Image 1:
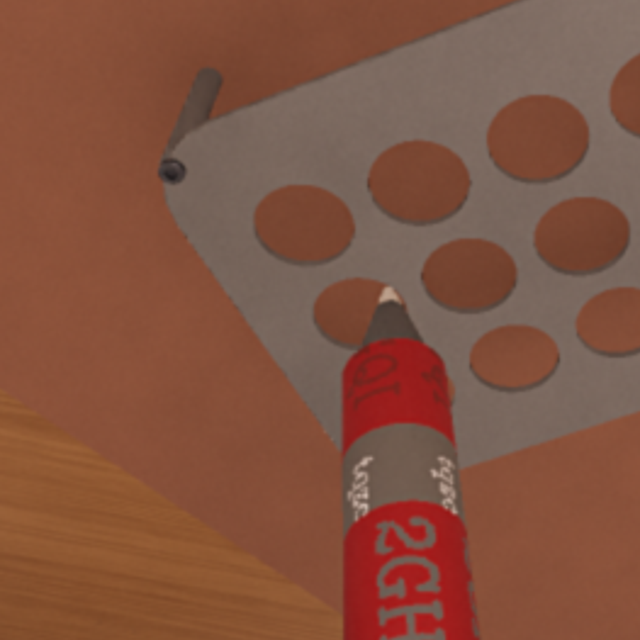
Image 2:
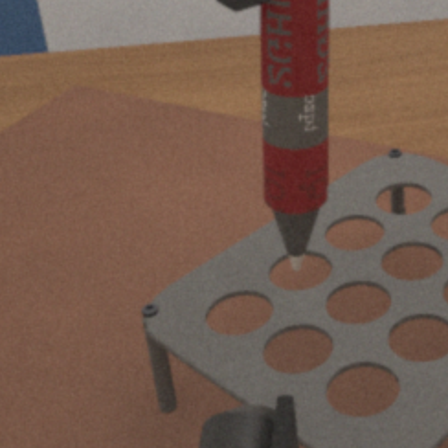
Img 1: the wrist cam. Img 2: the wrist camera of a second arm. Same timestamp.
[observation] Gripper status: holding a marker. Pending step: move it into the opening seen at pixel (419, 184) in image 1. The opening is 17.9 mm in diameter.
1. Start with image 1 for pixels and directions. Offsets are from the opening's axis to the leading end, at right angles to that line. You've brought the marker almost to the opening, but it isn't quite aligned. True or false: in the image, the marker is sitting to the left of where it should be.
True

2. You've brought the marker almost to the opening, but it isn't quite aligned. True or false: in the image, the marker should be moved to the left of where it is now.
False

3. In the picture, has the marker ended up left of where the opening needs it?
Yes

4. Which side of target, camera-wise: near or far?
Far.

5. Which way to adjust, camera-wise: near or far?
Near.

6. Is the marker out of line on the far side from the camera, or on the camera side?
On the far side from the camera, 15 mm.

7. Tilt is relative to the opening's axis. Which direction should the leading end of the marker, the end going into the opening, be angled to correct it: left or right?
right

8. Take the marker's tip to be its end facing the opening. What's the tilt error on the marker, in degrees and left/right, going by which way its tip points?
5° left
